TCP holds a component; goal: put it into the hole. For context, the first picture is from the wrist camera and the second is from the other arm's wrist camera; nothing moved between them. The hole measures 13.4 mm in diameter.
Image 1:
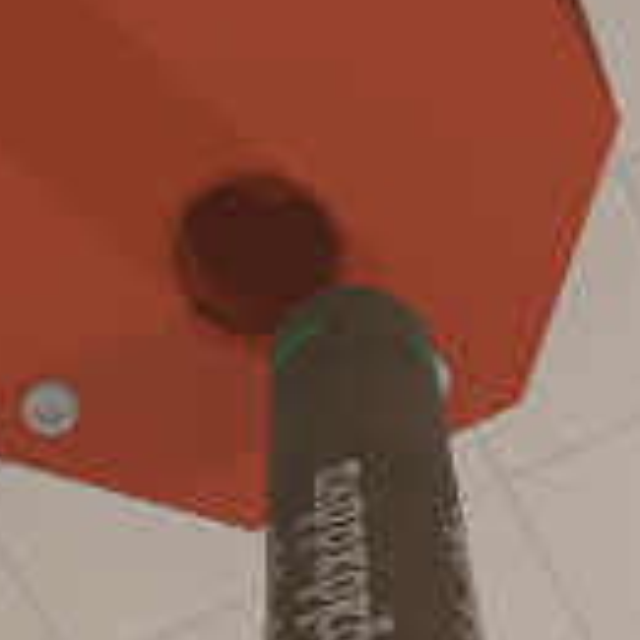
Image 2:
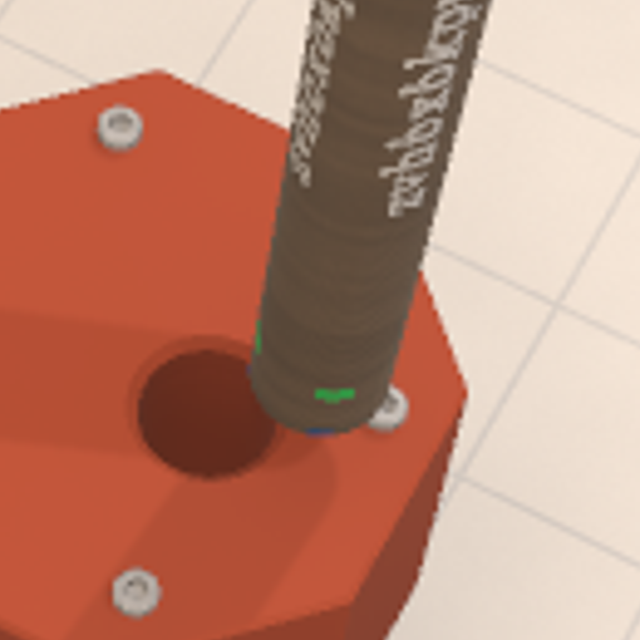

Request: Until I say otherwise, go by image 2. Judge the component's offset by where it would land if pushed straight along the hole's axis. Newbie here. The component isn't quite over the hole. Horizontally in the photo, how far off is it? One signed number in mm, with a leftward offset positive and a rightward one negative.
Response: -9.9 mm

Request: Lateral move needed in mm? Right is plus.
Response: -9.9 mm

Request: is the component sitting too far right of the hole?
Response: yes

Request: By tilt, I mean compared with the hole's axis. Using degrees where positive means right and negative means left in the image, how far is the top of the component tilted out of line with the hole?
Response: 2°

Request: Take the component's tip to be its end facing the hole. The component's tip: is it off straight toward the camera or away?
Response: Toward, by 2°.

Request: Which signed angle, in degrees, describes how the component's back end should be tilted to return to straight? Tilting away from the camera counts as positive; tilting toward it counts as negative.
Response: -2°

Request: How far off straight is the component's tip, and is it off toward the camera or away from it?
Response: 2°, toward the camera
